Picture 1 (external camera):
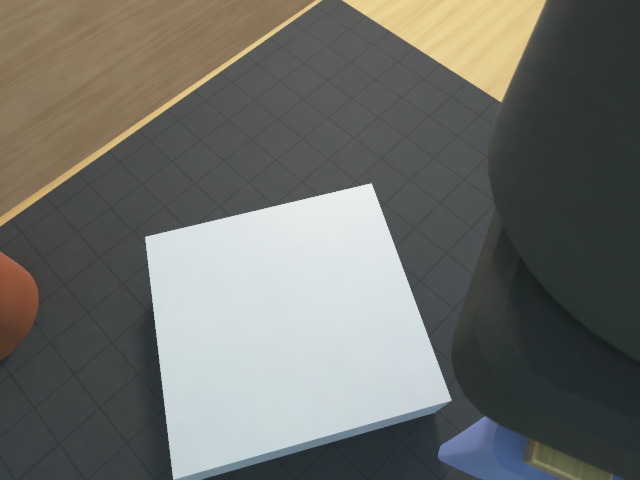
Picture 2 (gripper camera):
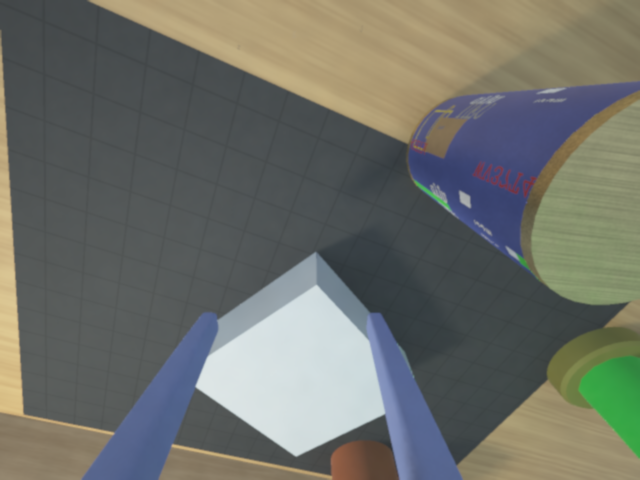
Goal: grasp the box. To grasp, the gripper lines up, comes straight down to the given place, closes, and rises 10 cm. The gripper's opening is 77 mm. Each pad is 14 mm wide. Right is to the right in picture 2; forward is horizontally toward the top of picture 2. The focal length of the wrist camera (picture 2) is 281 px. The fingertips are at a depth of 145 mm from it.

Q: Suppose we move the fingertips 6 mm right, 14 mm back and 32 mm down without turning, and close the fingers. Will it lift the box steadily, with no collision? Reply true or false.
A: false
